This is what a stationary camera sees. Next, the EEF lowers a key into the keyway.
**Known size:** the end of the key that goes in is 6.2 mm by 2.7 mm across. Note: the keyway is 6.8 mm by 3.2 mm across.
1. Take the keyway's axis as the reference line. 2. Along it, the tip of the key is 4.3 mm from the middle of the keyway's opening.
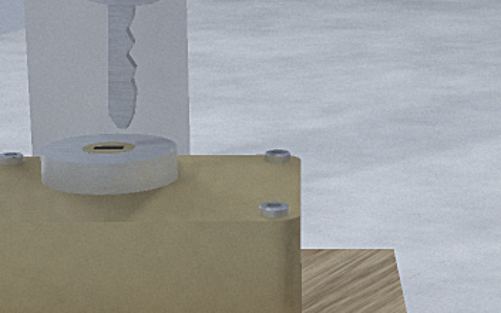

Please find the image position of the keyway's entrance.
[108, 147]
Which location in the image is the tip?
[123, 127]
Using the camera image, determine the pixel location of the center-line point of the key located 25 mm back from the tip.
[123, 17]
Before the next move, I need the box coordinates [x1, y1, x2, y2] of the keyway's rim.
[93, 146, 124, 149]
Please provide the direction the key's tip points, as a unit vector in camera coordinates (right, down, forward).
[0.00, 0.96, 0.28]
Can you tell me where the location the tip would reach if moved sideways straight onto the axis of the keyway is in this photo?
[108, 129]
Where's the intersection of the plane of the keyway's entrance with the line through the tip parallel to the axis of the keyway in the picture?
[124, 145]
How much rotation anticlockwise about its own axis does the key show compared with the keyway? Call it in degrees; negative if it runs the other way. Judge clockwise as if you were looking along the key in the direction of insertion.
-10
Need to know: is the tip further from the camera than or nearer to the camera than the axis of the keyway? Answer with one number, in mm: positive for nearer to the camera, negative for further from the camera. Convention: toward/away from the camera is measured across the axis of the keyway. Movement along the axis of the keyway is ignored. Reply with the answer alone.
-1.7
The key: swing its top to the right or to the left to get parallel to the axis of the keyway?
left
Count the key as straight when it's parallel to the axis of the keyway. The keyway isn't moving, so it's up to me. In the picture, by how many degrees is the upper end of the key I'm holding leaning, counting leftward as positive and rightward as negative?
-2°
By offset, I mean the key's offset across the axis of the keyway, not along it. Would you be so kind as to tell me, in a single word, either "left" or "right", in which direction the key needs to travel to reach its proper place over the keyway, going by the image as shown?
left
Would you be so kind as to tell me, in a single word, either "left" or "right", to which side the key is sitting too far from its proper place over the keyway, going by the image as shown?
right
